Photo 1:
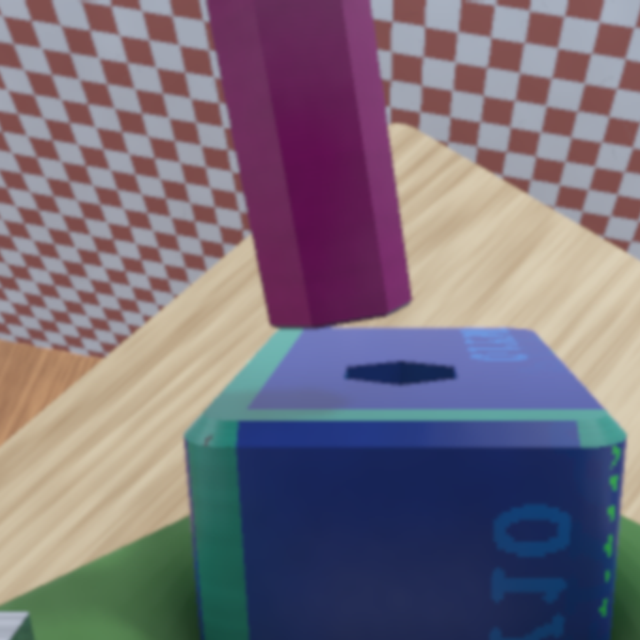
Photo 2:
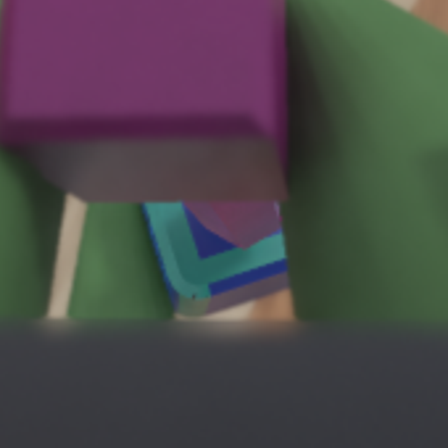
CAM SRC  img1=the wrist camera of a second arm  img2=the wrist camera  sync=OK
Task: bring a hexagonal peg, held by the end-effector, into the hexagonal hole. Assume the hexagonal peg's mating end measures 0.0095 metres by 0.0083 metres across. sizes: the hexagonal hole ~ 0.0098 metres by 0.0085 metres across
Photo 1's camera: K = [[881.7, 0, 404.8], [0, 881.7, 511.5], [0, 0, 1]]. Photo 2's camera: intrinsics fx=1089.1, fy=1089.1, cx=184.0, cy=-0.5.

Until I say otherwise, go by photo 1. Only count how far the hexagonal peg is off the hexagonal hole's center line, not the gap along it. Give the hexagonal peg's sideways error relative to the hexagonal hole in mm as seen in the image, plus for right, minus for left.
-4.0 mm

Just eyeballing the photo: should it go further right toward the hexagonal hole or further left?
It should go further right.

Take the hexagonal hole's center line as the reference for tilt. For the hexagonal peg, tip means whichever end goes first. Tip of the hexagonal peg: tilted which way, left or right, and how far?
8.3° to the right

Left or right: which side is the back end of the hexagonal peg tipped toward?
Left

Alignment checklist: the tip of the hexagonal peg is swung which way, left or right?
right

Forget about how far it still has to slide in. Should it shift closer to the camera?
No

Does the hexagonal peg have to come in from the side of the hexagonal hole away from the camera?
No

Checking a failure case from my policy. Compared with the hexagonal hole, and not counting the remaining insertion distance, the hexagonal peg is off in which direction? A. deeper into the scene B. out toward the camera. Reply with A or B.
B
